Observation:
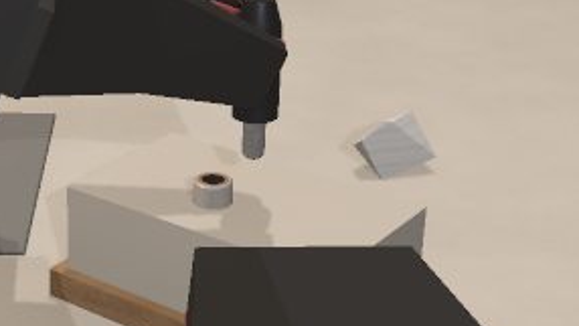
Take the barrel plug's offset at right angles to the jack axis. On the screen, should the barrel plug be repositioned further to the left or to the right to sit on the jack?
It should be repositioned further to the left.
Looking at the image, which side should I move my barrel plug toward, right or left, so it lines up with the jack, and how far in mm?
Left, 9.5 mm
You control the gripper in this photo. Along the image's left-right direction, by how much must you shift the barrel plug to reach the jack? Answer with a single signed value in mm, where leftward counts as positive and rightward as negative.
+9.5 mm
